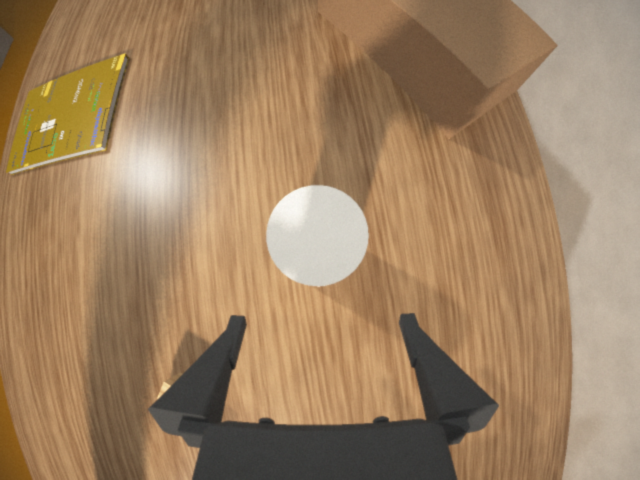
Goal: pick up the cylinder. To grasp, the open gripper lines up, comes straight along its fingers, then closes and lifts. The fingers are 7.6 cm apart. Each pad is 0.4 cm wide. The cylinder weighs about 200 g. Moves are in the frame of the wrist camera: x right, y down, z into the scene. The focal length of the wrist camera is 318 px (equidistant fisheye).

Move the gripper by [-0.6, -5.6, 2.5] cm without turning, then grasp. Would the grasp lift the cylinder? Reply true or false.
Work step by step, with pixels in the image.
Open fingertips: [244, 211] and [378, 209]
Their height above the table: 9.5 cm
Way in: clear.
The fingers overlap it by 3.0 cm from their tips.
Width at the pads: 4.8 cm
Once gripped, the pads press on it head-on.
Weight: about 200 g
Center of mass: [318, 249]
The pads can hold that.
Answer: true
